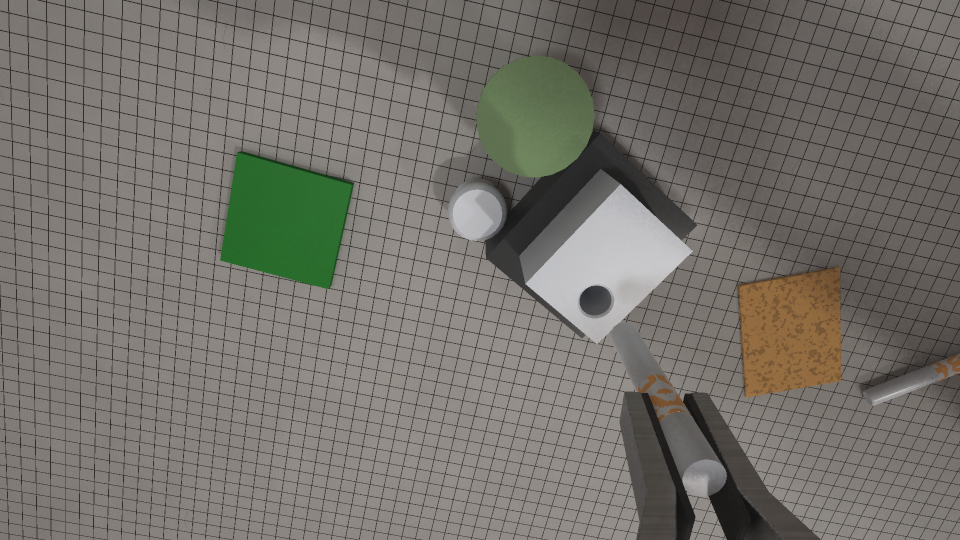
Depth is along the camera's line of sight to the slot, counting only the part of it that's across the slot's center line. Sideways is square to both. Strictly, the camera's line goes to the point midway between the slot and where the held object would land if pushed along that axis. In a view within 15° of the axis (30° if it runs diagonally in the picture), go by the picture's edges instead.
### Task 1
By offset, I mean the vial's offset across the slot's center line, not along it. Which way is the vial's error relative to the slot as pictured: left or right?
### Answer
Right
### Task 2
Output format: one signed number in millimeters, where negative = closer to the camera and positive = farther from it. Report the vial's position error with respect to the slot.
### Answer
-5.2
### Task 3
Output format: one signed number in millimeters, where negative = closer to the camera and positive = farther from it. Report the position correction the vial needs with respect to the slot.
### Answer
5.2
